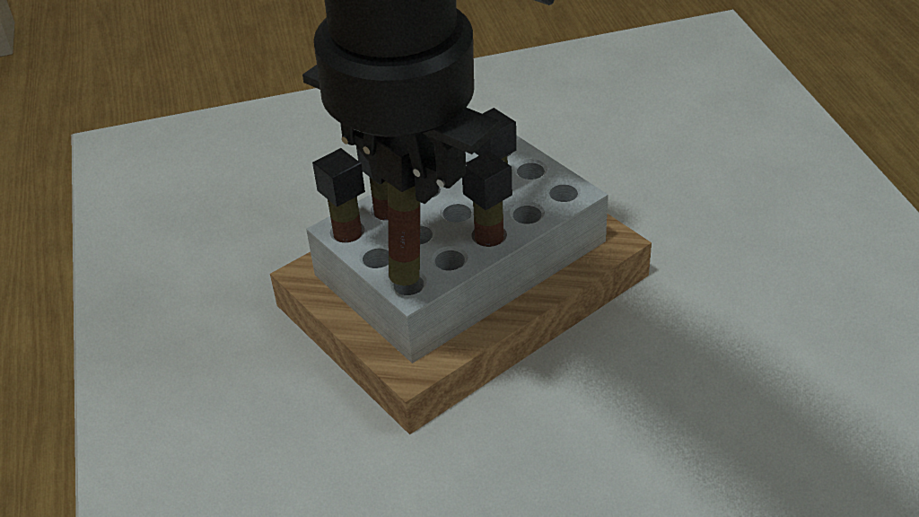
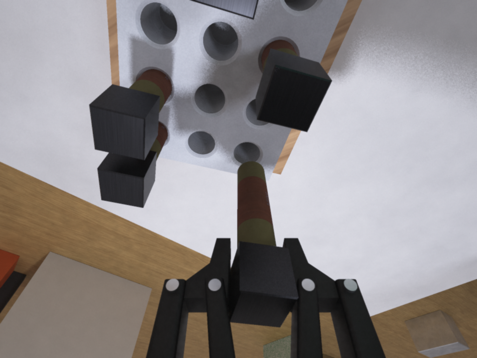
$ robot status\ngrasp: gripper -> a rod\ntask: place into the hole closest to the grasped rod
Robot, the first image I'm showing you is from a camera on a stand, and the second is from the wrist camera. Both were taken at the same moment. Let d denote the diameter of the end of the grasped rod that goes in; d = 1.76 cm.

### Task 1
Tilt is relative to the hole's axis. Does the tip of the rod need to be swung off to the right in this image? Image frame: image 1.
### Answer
Yes.

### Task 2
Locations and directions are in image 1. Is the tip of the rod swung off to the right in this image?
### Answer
No.

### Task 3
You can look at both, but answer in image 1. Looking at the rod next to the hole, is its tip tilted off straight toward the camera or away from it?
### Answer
Its tip is tilted off toward the camera.

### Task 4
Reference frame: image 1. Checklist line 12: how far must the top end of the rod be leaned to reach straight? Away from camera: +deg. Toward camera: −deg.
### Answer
-3°

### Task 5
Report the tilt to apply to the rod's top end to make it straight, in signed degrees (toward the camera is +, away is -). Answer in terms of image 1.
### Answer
+3°

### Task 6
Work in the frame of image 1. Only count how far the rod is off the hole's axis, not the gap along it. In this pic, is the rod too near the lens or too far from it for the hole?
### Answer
Too near

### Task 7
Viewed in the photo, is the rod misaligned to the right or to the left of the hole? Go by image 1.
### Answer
Left

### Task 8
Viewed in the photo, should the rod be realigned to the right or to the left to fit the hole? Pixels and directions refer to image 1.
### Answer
Right

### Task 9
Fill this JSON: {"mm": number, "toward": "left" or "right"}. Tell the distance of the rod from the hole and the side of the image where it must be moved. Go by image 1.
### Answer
{"mm": 2, "toward": "right"}
